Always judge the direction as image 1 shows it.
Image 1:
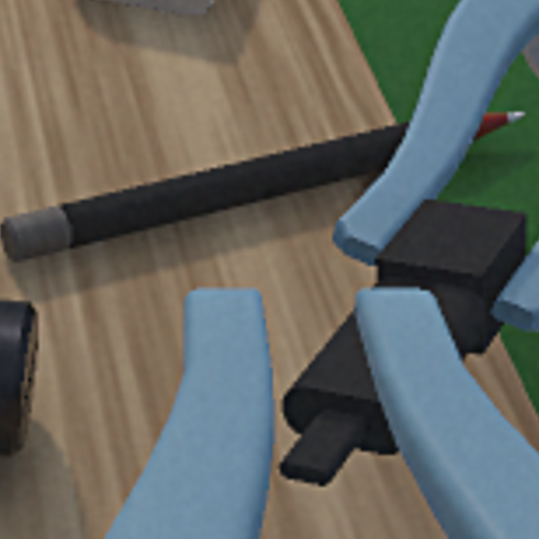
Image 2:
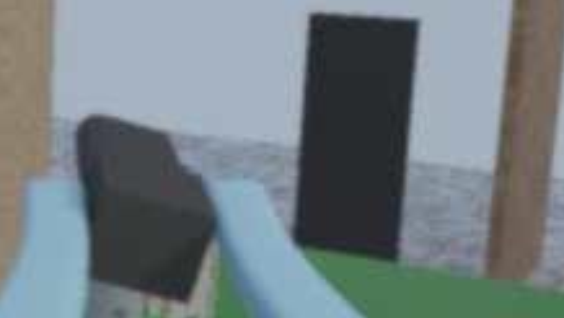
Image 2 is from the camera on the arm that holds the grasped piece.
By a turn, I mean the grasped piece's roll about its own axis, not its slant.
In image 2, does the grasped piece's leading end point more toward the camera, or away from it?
Away
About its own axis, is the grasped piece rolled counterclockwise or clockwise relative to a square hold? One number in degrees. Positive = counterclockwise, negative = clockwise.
16
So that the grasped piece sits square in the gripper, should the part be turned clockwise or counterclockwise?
Clockwise
